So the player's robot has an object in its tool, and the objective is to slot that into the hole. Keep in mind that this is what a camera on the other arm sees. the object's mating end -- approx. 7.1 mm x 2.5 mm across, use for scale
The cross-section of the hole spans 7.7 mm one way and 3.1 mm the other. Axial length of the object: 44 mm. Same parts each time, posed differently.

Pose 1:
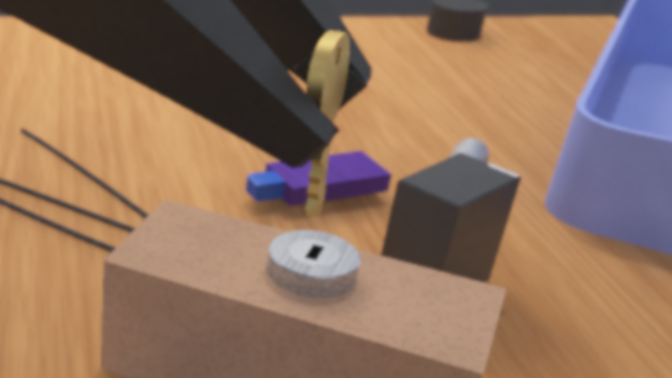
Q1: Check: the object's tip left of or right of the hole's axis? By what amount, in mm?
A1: left, 1.8 mm

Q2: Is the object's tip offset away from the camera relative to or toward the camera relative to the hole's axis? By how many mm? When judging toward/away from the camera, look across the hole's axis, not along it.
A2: toward, 11.8 mm
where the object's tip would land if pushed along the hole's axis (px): [303, 275]
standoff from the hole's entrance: 17.3 mm

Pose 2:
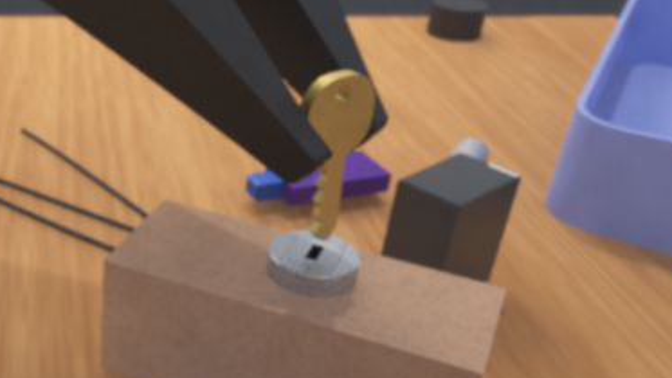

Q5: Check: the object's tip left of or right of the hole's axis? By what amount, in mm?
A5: right, 1.0 mm

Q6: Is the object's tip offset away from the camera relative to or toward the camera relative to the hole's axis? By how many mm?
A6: away, 1.1 mm
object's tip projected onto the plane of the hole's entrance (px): [318, 250]
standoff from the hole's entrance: 4.0 mm

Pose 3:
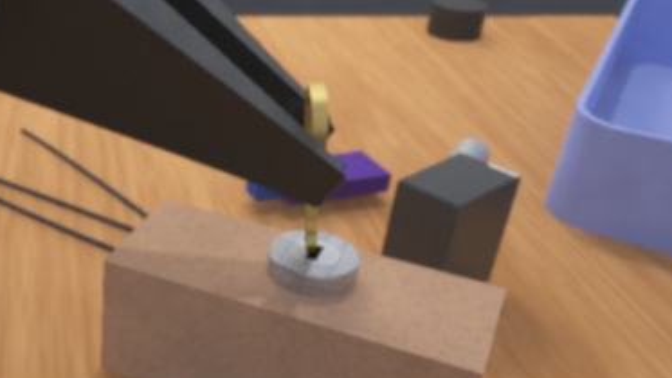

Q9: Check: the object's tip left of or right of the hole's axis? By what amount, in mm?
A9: left, 1.2 mm

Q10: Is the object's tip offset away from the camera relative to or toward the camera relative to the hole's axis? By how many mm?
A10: away, 0.4 mm
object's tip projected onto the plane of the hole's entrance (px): [310, 250]
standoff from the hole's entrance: 0.3 mm

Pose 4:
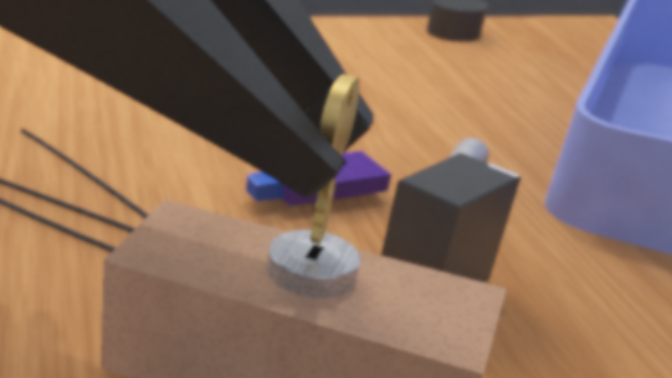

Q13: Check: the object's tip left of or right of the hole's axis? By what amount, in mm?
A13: 0.0 mm

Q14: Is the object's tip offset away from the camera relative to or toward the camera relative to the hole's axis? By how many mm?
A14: 0.0 mm
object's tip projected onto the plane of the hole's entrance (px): [314, 252]
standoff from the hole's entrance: 3.2 mm

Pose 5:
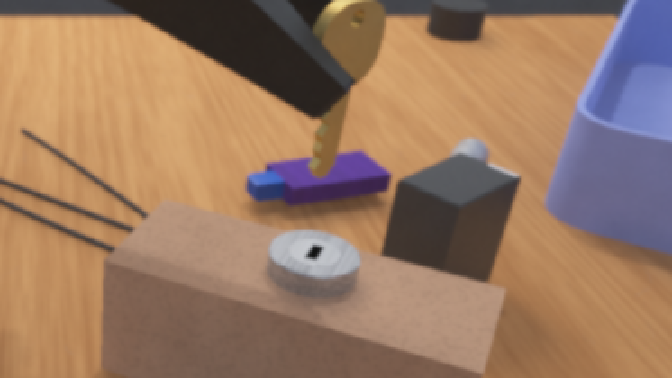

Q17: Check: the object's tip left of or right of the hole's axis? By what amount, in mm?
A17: left, 2.3 mm

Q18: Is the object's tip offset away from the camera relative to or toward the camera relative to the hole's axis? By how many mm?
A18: away, 0.5 mm
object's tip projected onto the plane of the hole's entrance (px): [305, 250]
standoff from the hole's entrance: 21.5 mm
